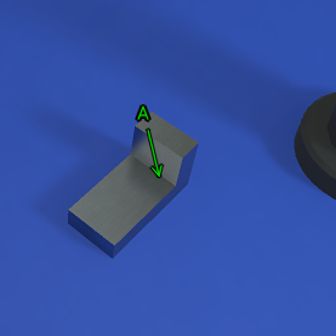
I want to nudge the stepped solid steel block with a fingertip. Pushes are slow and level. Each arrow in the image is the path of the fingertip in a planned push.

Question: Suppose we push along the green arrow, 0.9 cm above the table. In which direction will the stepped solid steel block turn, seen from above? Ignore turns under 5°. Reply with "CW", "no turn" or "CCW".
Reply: CW
